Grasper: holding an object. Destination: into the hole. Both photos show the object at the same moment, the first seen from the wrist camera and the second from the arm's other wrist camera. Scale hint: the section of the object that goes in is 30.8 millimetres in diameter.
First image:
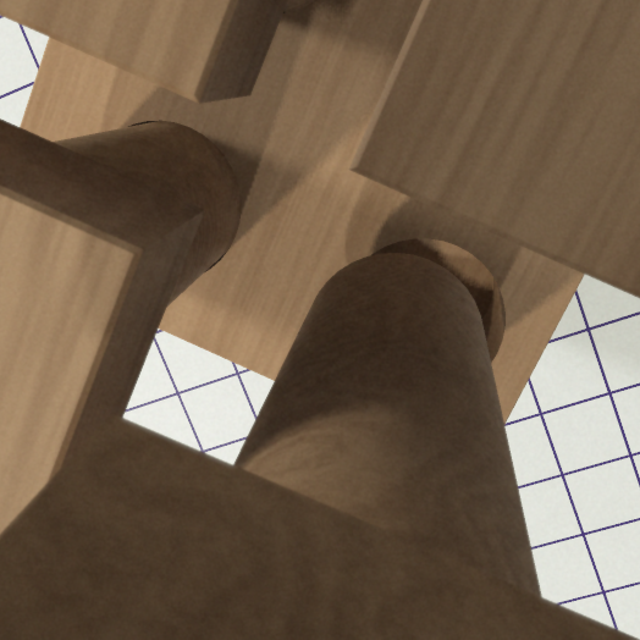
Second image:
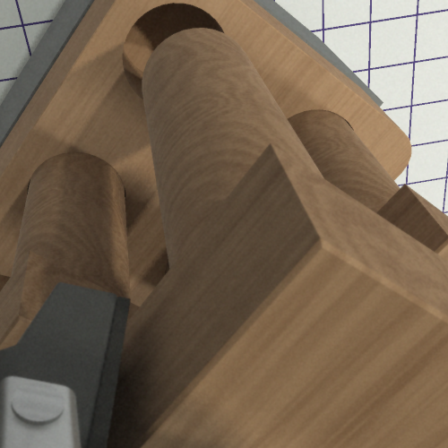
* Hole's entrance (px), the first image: (421, 319)
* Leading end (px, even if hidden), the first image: (394, 336)
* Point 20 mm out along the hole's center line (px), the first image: (420, 351)
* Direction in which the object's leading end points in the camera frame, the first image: [0.14, -0.23, 0.96]
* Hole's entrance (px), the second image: (176, 59)
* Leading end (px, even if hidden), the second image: (197, 83)
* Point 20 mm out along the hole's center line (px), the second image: (183, 81)
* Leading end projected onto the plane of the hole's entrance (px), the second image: (191, 65)
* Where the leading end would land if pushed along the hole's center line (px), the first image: (396, 313)
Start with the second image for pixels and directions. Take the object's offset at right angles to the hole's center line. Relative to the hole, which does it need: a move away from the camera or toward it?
toward
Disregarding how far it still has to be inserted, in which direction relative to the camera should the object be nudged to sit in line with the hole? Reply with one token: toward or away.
toward
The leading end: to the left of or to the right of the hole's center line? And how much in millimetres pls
3.4 mm right
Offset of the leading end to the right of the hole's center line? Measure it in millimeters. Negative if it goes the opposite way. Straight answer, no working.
3.4
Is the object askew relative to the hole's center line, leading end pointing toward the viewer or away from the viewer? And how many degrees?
0 deg
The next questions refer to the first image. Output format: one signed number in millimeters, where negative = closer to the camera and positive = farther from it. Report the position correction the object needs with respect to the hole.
0.9
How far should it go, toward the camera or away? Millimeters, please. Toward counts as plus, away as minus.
-0.9 mm
